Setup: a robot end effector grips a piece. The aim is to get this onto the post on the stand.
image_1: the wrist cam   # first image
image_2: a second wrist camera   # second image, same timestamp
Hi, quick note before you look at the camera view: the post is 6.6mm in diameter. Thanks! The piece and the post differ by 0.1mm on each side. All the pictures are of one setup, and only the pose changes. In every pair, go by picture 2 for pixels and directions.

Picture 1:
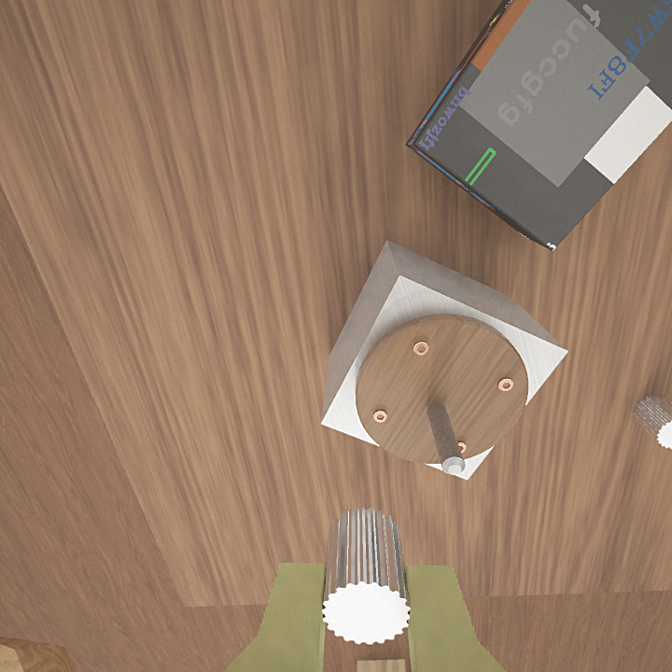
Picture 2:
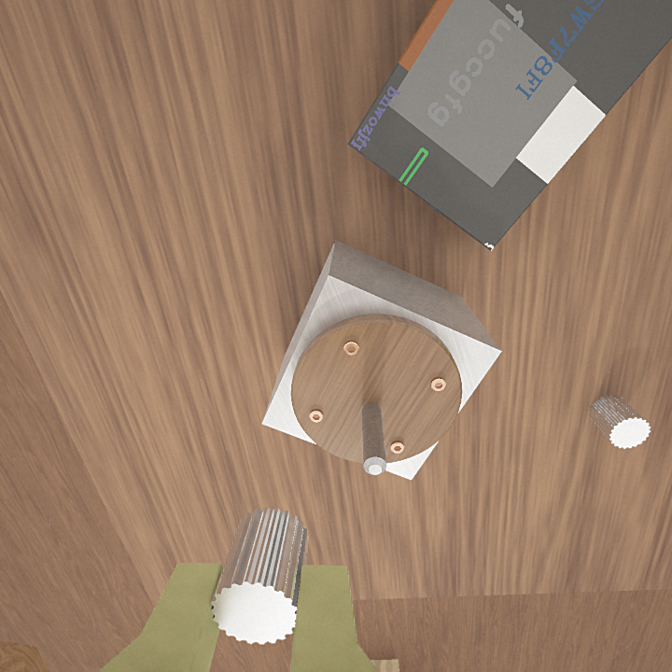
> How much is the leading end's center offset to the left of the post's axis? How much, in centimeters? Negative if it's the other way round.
+2.55

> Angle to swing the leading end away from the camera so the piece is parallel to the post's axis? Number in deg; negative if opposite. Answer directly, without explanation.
-4.3

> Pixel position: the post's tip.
(375, 469)

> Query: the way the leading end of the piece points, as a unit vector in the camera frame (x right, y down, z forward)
[0.05, -0.35, 0.93]

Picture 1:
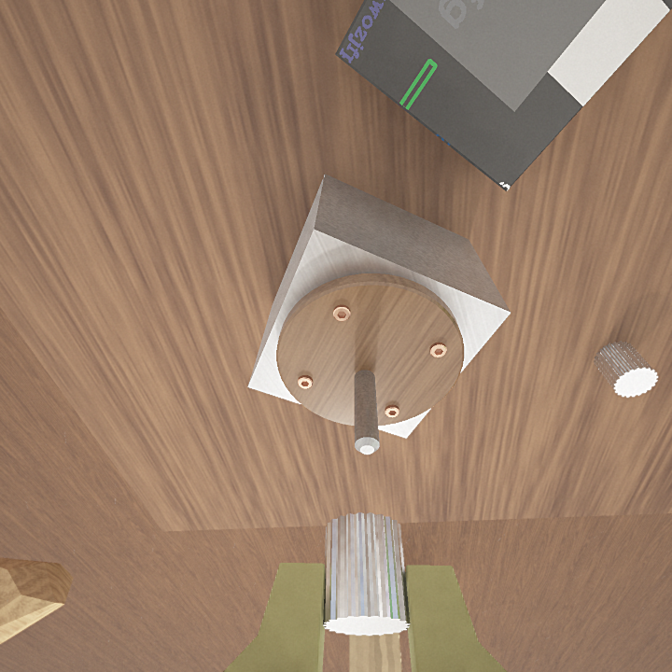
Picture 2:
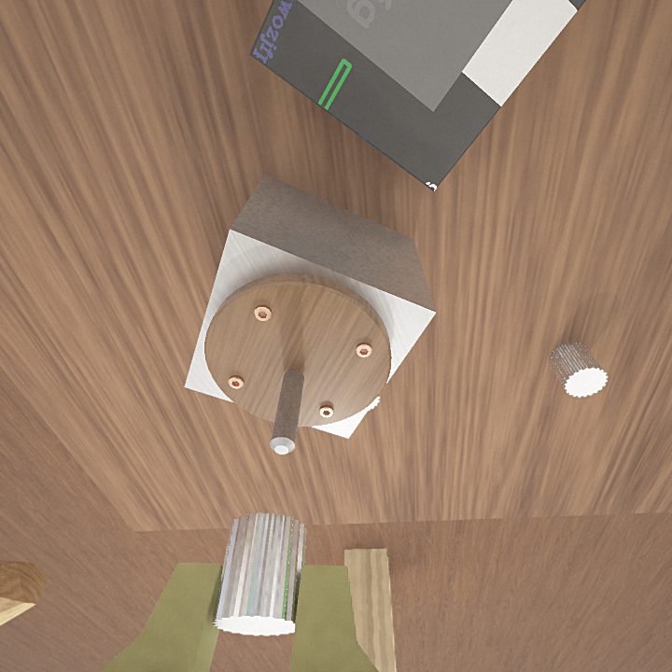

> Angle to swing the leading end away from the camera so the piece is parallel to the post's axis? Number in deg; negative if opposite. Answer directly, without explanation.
+7.3

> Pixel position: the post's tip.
(281, 449)

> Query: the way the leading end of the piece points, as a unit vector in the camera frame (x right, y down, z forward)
[0.01, -0.70, 0.72]

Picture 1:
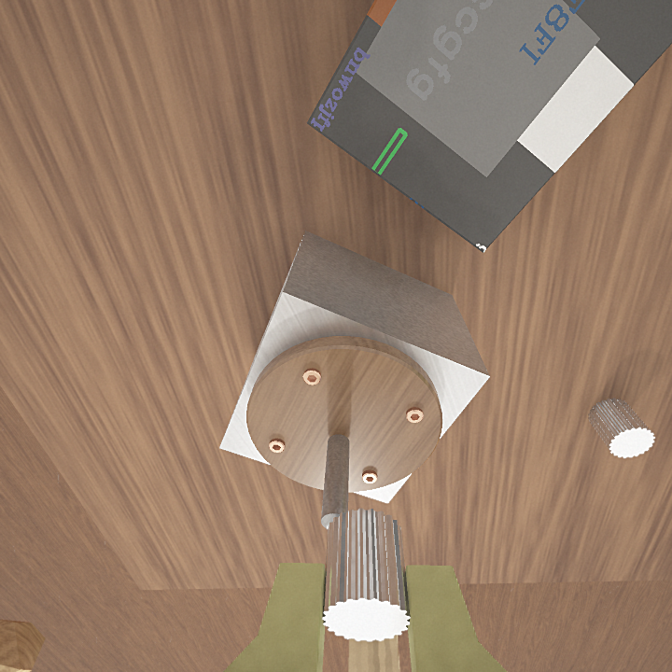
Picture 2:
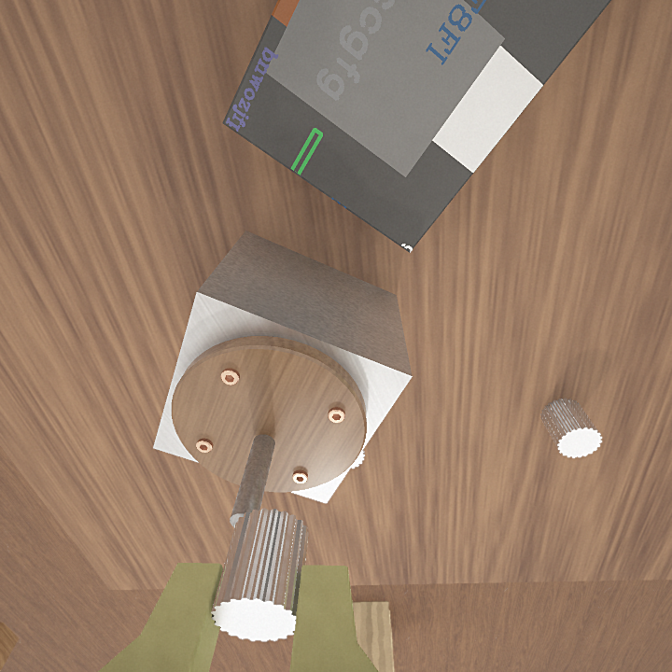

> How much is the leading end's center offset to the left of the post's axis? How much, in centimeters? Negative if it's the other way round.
-0.73

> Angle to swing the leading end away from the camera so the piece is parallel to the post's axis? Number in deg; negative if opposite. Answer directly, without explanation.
+0.5

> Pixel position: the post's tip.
(241, 527)

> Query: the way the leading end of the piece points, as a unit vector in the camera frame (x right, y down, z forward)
[0.04, -0.53, 0.85]

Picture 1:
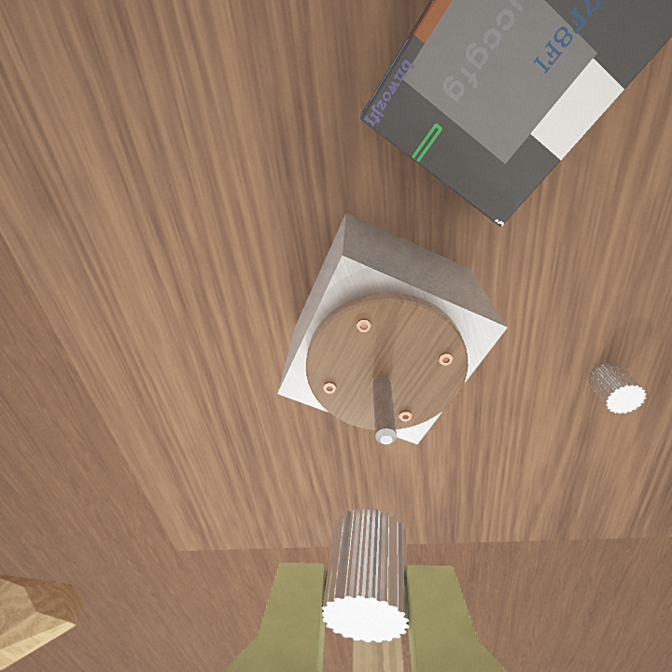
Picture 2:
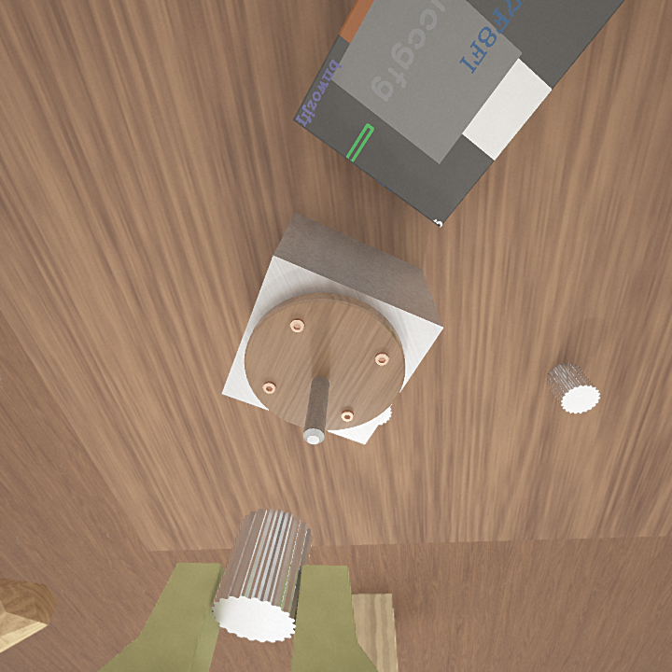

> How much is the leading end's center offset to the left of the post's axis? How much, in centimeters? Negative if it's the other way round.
+0.60

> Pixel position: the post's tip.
(313, 440)

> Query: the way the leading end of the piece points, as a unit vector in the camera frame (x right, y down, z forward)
[0.12, -0.51, 0.85]

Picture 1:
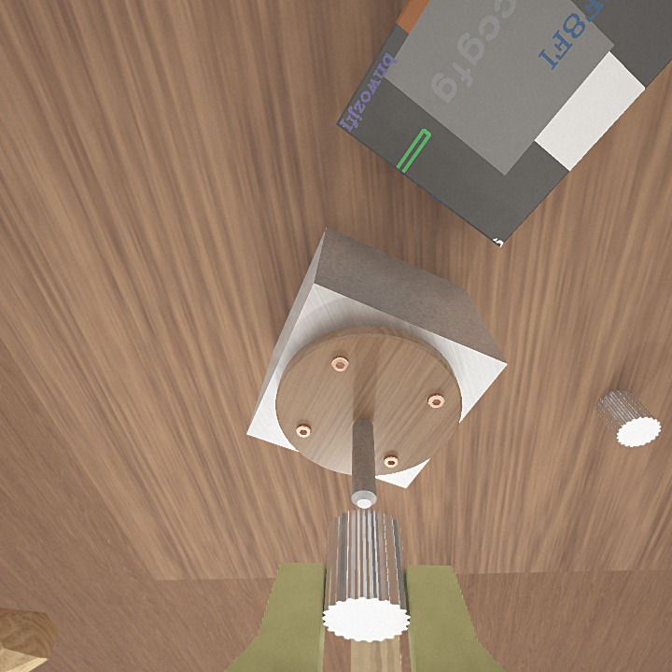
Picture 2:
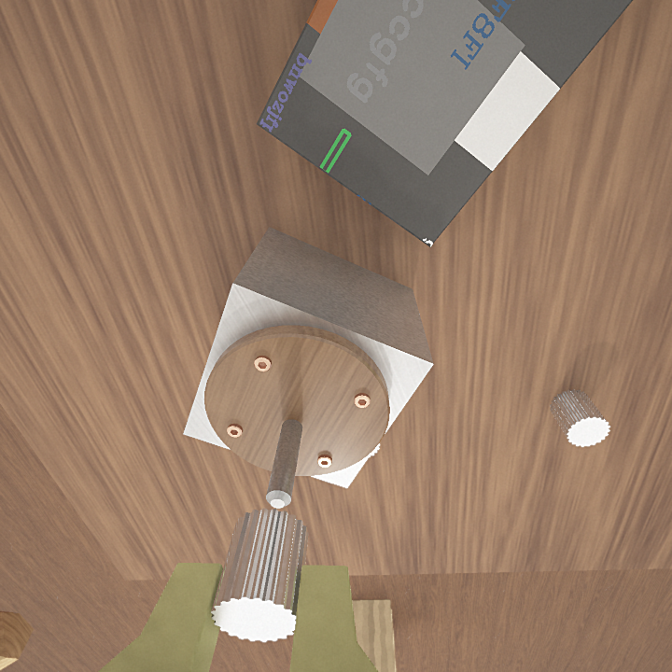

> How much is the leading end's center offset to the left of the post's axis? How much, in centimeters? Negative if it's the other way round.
+0.01

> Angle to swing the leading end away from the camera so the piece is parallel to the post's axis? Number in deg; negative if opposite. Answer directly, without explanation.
0.0

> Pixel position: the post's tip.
(277, 503)

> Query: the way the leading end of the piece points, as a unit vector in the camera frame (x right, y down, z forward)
[0.04, -0.52, 0.85]

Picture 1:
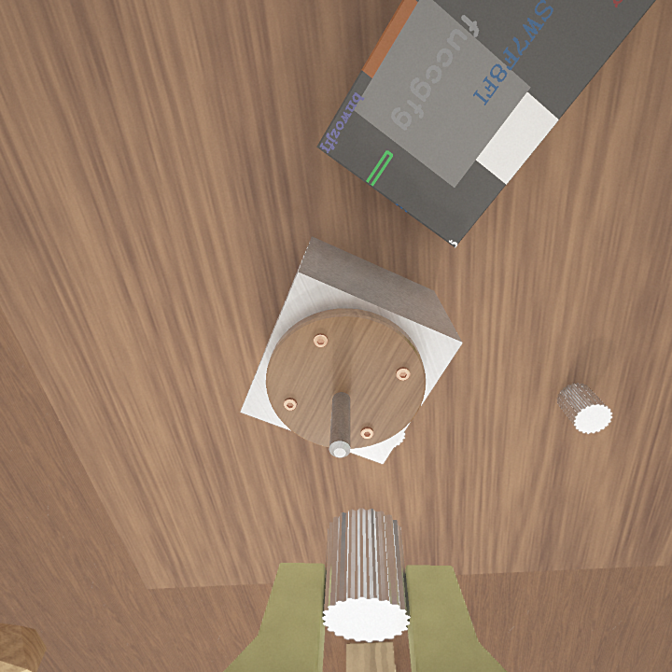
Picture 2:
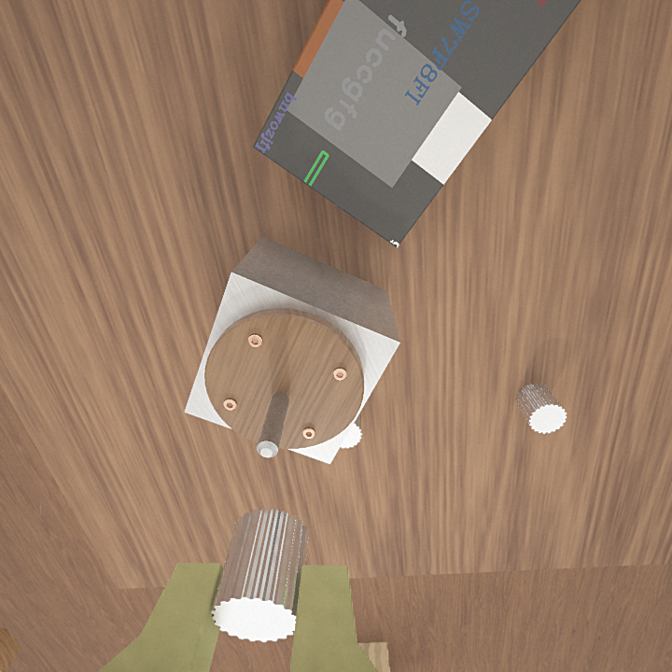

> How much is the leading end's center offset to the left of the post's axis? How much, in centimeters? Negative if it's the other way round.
-0.62

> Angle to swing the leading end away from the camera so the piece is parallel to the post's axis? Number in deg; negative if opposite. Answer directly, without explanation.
+5.0

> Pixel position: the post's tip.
(266, 452)

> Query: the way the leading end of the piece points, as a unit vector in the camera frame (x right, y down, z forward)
[0.05, -0.52, 0.85]
